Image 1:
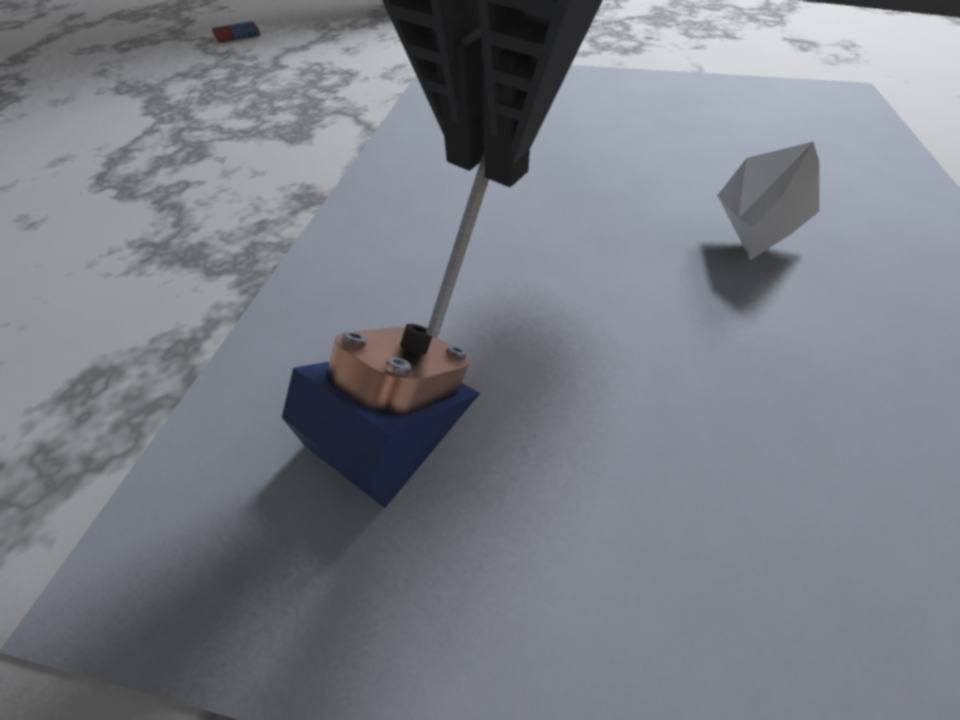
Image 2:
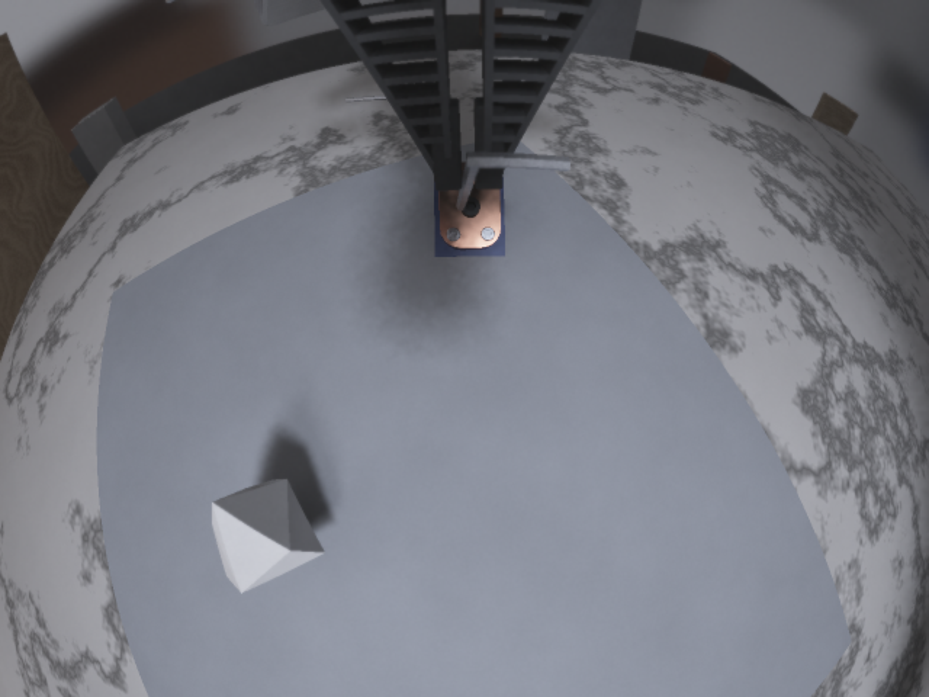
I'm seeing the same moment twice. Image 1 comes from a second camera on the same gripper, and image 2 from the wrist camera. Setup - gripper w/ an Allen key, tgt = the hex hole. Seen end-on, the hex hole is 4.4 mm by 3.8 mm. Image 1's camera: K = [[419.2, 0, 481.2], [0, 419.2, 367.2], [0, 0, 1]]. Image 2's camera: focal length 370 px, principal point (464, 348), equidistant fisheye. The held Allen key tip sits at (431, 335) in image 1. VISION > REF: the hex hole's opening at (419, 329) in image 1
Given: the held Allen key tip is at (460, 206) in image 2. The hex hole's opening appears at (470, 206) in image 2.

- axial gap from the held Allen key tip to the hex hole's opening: 0 mm

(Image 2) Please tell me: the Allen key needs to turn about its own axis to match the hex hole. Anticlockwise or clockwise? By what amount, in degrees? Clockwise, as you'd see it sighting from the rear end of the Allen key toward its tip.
Hard to tell from this view: somewhere between 14° clockwise and 14° anticlockwise. A closer look or another angle would help.
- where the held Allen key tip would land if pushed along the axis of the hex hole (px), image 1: (431, 336)
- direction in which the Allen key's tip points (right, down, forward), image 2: [-0.06, -0.21, 0.98]
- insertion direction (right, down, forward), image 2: [-0.01, -0.17, 0.98]
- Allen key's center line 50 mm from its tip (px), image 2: (470, 173)
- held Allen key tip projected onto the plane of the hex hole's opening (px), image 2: (460, 206)
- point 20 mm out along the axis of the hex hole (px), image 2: (472, 194)

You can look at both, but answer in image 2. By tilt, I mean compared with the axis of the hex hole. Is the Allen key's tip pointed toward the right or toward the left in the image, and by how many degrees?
Toward the left, 3°

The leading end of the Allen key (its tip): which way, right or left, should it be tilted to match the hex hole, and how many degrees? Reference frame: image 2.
Right, 3°
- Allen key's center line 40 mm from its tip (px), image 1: (483, 173)

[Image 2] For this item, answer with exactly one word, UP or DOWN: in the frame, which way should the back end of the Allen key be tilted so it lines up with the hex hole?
UP

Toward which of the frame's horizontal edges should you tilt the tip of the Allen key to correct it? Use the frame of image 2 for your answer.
Toward the bottom edge

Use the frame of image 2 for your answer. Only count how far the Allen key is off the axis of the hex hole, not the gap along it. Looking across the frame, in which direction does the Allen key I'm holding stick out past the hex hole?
To the left.

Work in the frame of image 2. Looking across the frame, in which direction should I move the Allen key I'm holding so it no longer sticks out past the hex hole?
To the right.

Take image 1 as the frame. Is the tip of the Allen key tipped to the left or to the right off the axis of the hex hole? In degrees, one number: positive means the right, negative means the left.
1
